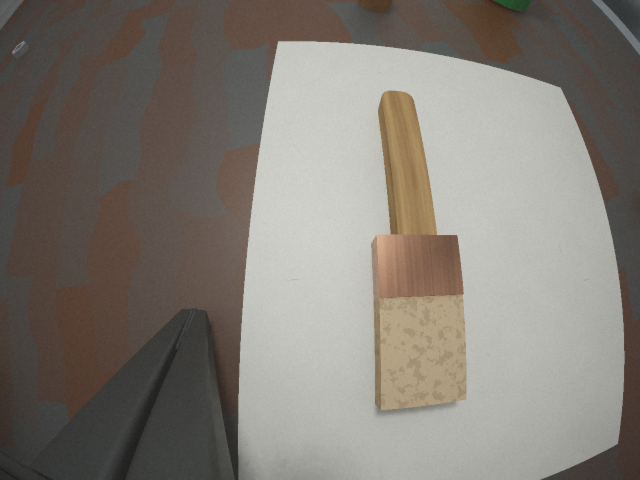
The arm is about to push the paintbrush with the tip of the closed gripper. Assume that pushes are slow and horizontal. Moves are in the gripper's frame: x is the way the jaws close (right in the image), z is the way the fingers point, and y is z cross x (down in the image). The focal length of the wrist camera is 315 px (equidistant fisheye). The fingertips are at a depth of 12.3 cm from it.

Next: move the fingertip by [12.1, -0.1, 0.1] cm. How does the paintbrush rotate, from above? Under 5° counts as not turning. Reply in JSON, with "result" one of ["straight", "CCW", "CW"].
{"result": "CCW"}

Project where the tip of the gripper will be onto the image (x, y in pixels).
[474, 309]

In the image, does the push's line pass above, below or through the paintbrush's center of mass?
Below it

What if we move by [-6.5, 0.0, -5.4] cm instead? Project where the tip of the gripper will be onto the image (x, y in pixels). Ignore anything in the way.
[27, 390]

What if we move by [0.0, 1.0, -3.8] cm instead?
[179, 406]

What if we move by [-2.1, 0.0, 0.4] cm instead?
[156, 307]

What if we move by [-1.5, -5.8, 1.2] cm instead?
[142, 177]
